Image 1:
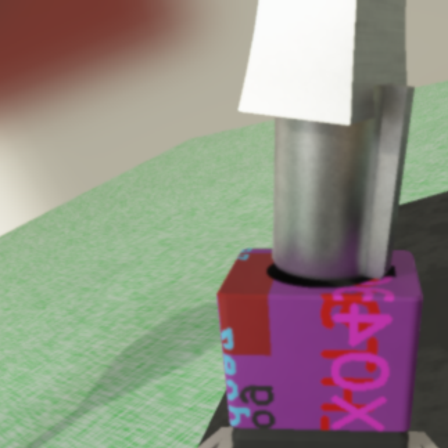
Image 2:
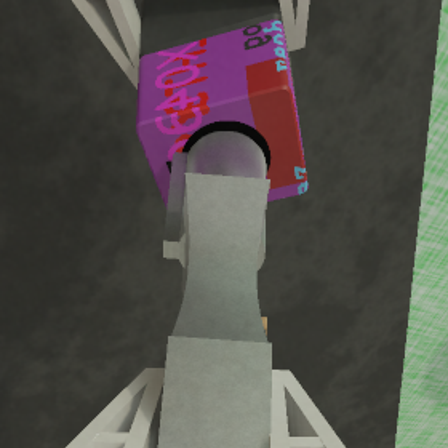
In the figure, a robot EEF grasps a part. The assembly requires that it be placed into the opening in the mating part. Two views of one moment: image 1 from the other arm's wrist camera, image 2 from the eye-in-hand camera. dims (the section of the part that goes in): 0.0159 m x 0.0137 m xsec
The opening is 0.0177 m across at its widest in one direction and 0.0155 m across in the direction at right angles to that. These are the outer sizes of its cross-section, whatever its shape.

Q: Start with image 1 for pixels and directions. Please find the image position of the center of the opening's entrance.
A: [322, 270]
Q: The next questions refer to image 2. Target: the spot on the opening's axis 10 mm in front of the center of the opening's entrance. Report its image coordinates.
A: [227, 201]
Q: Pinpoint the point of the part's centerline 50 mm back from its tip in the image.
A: [213, 410]
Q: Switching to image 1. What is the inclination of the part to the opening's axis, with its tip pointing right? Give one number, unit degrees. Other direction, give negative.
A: -4
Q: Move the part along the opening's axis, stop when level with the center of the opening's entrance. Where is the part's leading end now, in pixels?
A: [322, 269]
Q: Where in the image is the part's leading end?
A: [322, 264]
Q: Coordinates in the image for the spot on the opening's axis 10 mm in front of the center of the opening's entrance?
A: [322, 189]
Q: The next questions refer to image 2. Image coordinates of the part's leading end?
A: [225, 164]
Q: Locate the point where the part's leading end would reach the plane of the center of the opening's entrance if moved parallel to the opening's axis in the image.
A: [225, 161]
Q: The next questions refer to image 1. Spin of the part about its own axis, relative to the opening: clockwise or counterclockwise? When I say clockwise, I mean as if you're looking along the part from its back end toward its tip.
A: clockwise
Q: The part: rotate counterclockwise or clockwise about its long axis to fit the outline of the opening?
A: counterclockwise
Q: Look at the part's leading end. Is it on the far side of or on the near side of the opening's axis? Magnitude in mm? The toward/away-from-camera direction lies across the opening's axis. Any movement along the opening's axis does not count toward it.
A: 0.0 mm
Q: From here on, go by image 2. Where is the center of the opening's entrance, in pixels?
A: [225, 161]
